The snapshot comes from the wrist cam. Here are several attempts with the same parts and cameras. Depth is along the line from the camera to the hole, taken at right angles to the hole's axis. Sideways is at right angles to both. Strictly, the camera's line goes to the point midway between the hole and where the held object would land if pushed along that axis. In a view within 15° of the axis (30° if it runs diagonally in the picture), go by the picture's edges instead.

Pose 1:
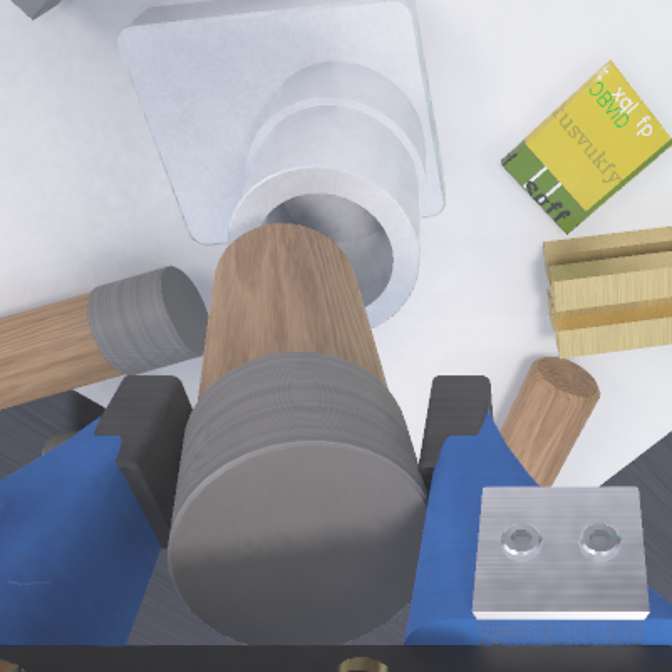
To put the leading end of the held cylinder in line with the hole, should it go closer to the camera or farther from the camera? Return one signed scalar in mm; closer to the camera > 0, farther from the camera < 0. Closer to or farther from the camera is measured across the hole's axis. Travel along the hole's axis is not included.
2.6
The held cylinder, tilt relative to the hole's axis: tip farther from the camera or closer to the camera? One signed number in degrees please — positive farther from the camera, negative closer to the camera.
10
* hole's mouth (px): x=325, y=257

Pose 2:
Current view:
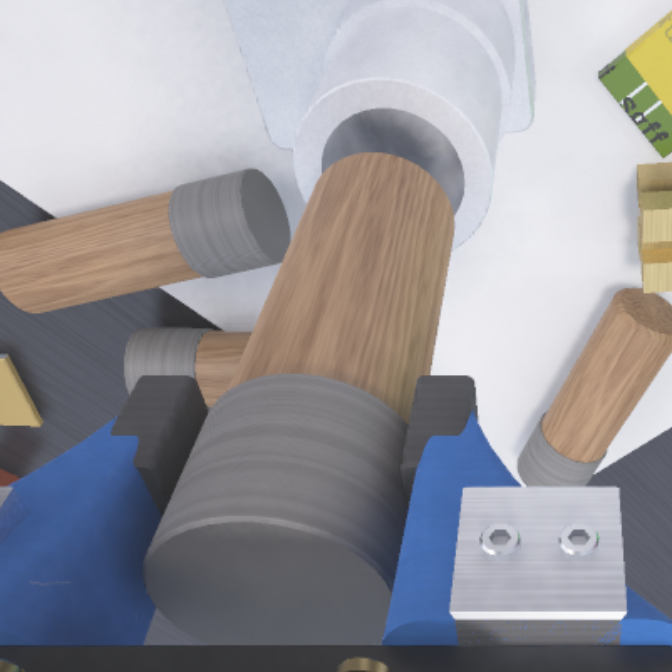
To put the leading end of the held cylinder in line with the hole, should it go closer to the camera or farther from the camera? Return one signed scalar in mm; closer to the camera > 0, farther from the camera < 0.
2.8
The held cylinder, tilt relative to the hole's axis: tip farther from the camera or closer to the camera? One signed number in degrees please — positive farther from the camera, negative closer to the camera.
0
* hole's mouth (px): x=393, y=178

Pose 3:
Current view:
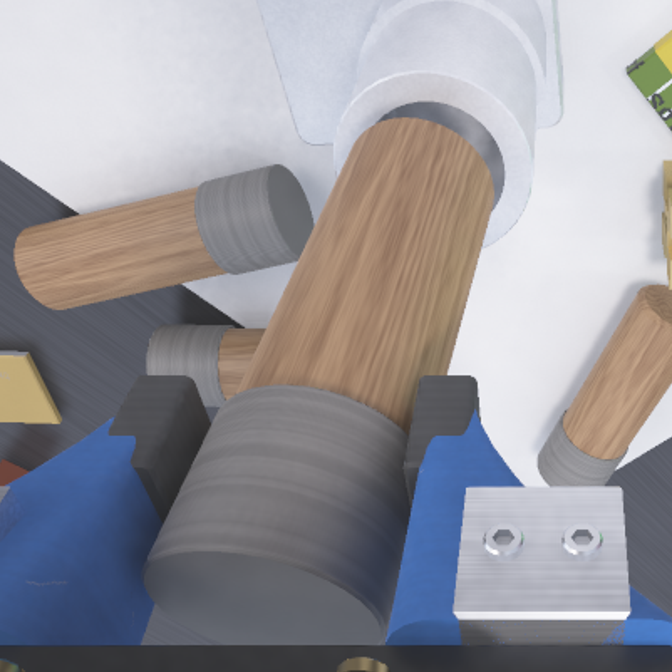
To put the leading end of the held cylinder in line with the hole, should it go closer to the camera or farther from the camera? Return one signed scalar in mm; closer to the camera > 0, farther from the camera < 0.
-3.8
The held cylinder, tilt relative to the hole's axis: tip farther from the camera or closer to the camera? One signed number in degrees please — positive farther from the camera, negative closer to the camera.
-9
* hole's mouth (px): x=433, y=171

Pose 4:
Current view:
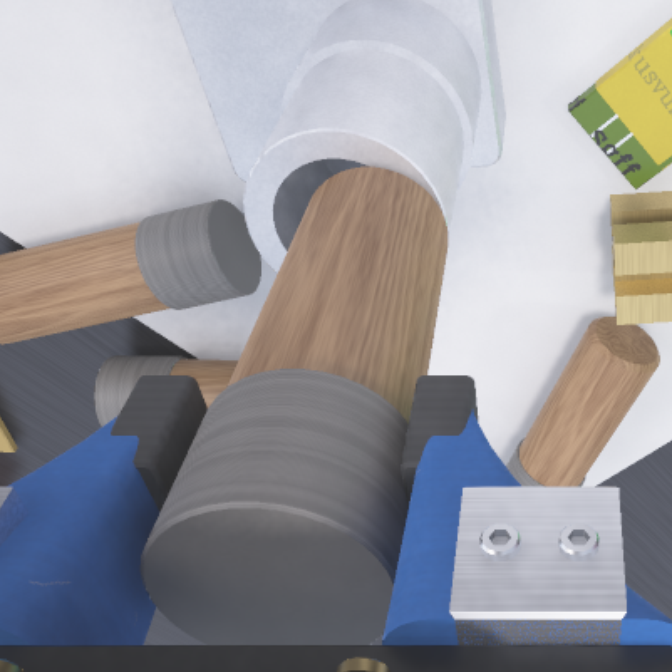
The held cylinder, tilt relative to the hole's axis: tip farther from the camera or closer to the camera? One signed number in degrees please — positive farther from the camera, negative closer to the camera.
3
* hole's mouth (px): x=346, y=226

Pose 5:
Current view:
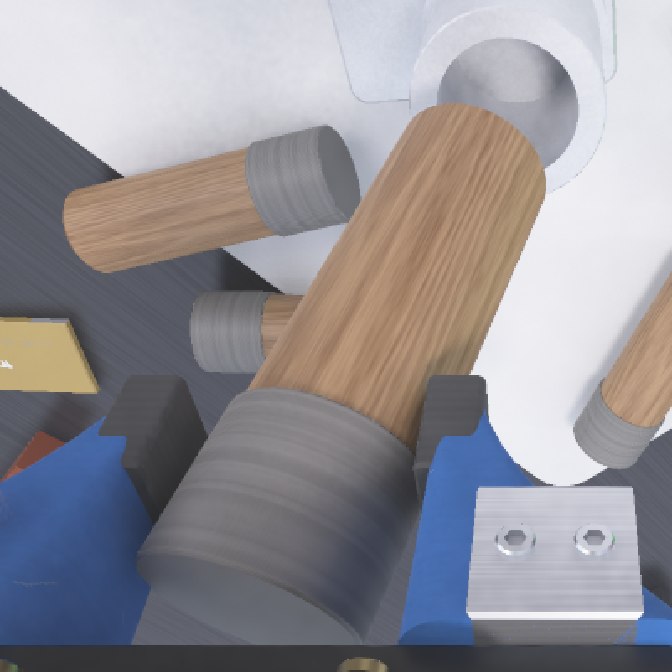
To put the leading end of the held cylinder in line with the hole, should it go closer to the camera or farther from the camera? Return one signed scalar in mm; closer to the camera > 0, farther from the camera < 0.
1.2
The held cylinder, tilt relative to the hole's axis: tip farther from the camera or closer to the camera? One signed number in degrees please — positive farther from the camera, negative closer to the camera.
-14
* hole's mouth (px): x=508, y=111

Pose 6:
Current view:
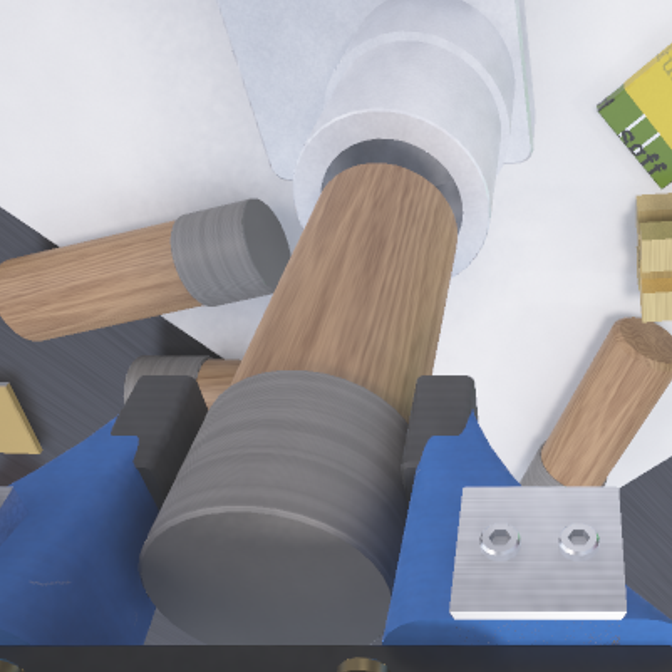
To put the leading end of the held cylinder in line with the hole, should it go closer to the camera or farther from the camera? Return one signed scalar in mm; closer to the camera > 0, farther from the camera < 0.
0.3
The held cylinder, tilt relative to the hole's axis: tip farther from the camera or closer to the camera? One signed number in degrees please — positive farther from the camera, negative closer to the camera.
0
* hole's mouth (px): x=392, y=207

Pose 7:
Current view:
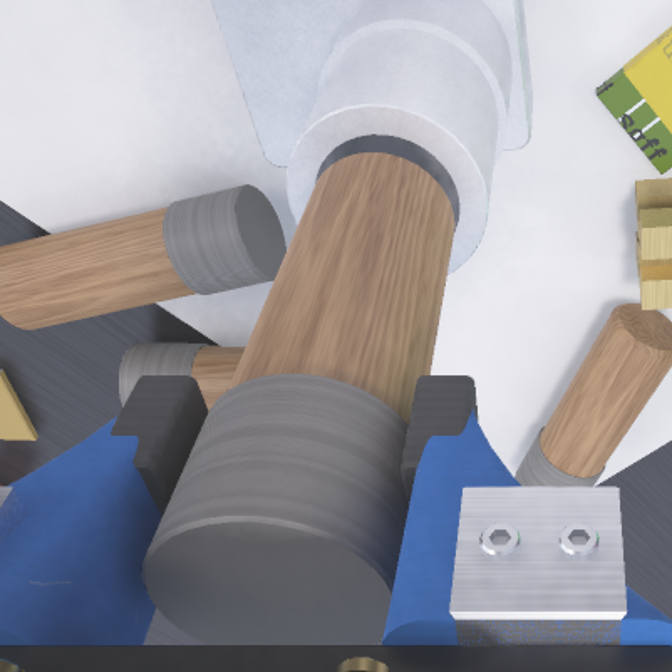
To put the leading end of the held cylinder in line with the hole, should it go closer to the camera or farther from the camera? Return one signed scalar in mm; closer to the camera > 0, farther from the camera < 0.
0.0
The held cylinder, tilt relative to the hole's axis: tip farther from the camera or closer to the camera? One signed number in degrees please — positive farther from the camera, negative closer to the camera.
0
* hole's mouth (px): x=387, y=203

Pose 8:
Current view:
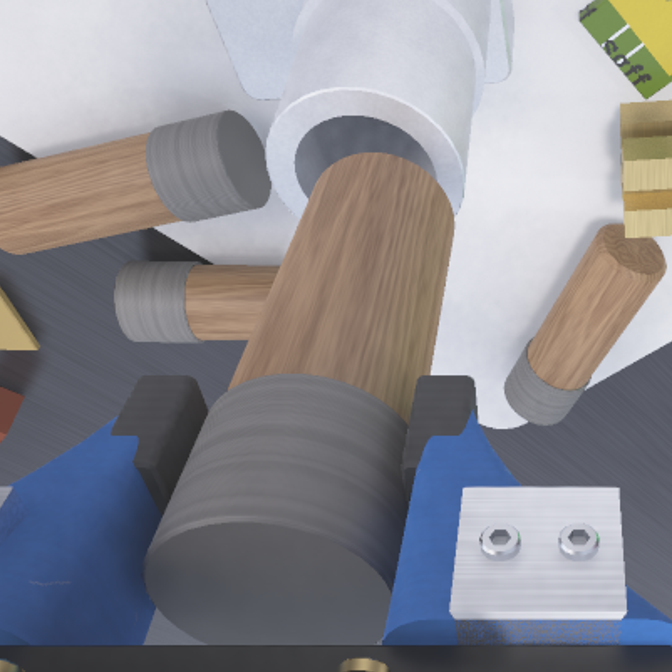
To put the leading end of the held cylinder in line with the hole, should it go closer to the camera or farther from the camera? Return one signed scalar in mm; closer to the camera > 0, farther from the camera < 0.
-2.1
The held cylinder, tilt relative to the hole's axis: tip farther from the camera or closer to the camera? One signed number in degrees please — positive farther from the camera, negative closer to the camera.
9
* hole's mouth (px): x=366, y=177
